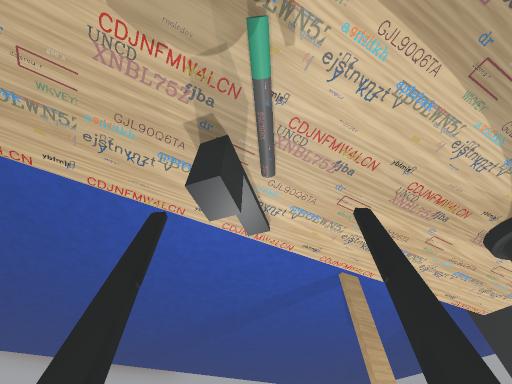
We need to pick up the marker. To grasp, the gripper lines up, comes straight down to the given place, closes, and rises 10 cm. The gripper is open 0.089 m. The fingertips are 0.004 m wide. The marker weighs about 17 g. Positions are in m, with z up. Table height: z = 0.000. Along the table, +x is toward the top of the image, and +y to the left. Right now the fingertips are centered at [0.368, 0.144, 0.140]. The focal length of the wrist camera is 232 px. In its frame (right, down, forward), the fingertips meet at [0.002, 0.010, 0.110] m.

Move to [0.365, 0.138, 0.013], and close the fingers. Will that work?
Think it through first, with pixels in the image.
Open fingertips: [214, 116] and [313, 113]
Their height above the table: 0.013 m
Way in: clear.
The fingers overlap it by 0.003 m from their tips.
They meet a corner or a slope.
That's too steep for friction to hold.
Answer: No
